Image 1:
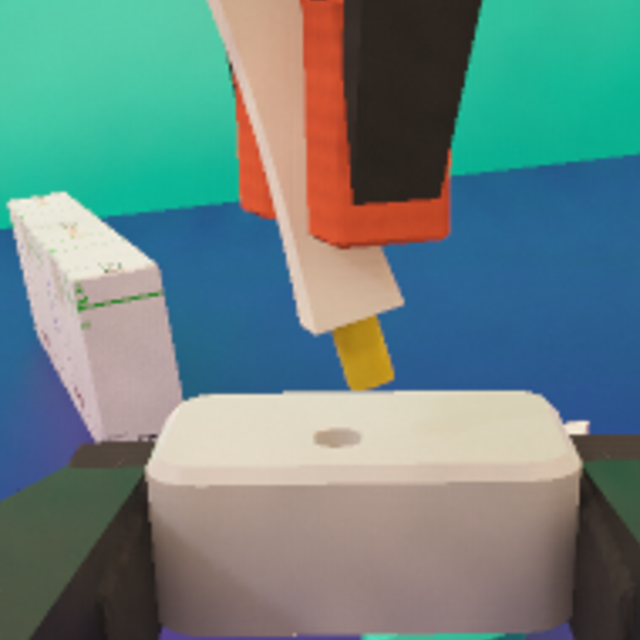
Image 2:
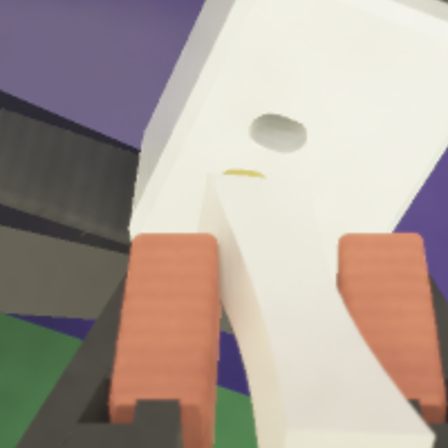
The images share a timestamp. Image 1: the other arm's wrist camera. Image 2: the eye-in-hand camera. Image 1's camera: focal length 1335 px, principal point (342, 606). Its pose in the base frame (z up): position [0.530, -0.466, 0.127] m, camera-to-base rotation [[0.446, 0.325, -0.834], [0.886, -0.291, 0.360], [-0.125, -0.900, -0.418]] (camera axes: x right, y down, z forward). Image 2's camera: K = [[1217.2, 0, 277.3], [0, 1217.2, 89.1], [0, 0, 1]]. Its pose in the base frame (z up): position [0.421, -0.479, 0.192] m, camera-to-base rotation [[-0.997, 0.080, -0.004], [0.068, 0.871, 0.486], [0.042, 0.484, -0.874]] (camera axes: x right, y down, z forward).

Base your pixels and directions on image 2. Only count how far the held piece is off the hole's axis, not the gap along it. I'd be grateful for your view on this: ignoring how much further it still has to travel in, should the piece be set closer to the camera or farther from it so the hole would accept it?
closer
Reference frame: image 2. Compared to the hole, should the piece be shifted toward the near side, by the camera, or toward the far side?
Toward the near side, 2.0 mm.
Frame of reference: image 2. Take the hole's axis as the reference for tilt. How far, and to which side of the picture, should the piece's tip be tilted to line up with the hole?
10° to the right
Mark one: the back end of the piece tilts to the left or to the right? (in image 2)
right
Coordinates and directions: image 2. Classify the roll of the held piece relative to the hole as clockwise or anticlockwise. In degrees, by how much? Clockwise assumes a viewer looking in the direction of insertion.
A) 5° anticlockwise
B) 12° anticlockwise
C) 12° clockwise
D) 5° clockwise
B
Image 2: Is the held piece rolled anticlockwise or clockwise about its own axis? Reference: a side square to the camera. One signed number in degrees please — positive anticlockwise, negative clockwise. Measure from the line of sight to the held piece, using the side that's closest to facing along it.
-28
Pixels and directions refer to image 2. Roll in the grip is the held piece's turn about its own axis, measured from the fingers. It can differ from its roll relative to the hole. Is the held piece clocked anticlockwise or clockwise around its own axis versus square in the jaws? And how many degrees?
clockwise, 11°
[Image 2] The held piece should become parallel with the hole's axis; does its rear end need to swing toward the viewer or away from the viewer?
away
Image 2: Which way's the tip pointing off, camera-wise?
Away from the camera.
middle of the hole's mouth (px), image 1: (337, 437)
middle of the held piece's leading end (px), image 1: (371, 382)
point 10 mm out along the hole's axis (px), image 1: (335, 330)
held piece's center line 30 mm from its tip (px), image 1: (264, 36)
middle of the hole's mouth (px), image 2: (278, 134)
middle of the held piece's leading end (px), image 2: (240, 187)
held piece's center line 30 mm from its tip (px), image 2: (304, 364)
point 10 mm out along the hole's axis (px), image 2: (278, 200)
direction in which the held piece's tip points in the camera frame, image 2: [-0.18, -0.35, 0.92]
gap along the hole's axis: 5.9 mm
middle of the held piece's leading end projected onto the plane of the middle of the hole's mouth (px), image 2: (242, 150)
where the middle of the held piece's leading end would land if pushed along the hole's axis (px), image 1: (372, 444)
